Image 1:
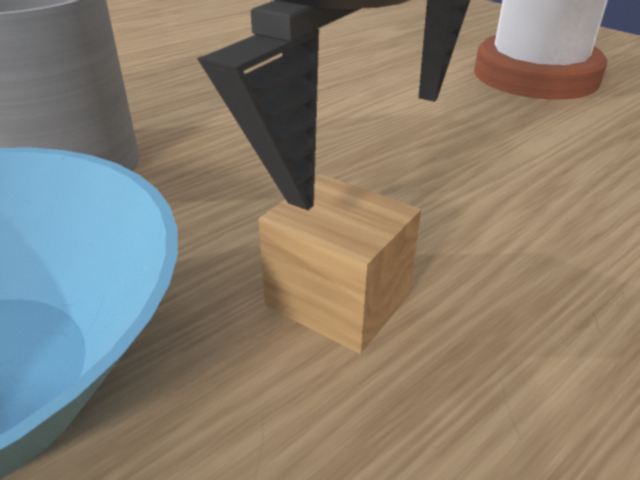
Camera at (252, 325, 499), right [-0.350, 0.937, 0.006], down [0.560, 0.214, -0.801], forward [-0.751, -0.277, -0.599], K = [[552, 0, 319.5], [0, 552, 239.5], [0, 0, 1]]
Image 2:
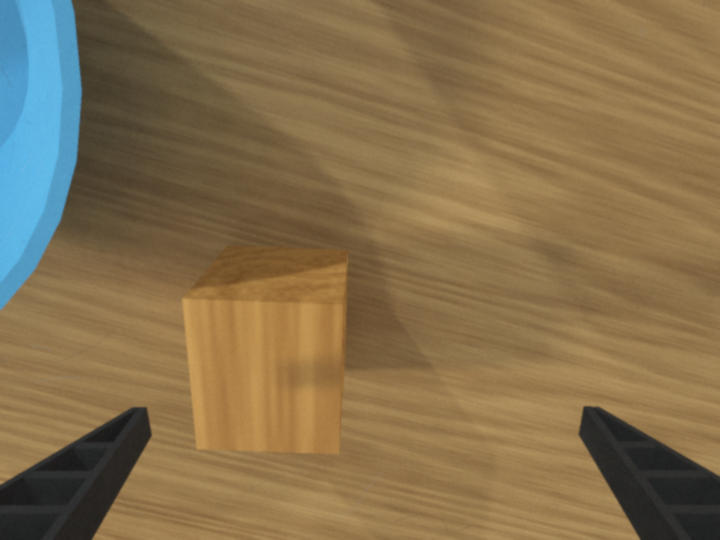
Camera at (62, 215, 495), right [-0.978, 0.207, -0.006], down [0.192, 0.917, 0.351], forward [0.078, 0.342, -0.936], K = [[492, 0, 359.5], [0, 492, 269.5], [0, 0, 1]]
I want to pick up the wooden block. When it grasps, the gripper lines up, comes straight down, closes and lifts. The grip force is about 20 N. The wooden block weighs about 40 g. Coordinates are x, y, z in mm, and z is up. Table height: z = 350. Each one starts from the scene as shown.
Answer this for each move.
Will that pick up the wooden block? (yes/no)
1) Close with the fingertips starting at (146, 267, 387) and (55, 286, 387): yes
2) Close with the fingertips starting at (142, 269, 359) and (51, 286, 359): yes
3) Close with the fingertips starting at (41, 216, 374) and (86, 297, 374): no
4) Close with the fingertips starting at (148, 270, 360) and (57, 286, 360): yes
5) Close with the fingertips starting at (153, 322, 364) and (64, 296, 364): no
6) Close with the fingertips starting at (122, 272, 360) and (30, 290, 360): yes
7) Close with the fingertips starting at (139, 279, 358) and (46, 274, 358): yes
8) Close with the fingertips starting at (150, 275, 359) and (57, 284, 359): yes
